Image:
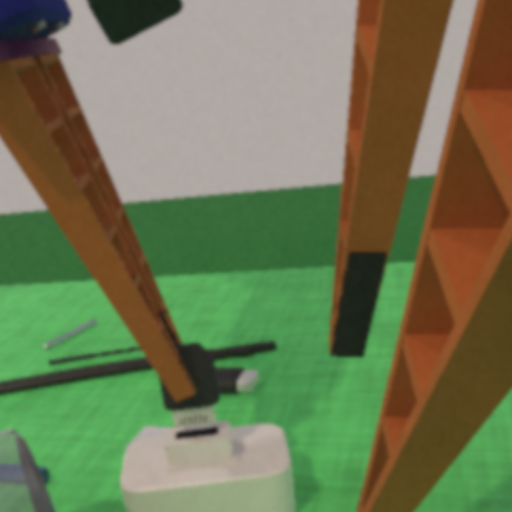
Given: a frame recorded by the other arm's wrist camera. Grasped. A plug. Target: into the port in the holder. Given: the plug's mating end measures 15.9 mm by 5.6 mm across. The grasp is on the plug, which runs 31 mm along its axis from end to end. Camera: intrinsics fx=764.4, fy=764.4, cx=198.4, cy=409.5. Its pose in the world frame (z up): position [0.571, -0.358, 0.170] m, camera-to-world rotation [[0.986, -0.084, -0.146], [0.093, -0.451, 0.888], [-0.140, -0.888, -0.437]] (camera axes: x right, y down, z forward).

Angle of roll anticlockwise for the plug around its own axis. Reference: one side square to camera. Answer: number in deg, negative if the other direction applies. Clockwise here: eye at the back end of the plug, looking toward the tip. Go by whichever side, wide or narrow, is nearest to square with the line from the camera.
-4
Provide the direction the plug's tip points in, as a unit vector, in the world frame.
[0.00, 0.00, -1.00]
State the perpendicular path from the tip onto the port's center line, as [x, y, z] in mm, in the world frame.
[0.1, 0.0, 0.0]
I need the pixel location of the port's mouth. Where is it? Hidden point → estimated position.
(197, 433)
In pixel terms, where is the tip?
(195, 421)
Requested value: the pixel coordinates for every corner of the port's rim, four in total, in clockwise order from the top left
(176, 432), (218, 426), (218, 434), (175, 439)
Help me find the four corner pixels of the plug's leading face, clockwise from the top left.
(174, 421), (215, 415), (215, 422), (174, 427)
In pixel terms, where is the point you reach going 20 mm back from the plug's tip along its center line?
(187, 374)
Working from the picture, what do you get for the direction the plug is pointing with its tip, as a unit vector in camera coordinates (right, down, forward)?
[0.14, 0.89, 0.44]
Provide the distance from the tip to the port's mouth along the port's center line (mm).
4.9
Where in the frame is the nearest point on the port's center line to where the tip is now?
(195, 421)
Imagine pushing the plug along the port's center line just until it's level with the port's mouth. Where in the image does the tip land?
(196, 433)
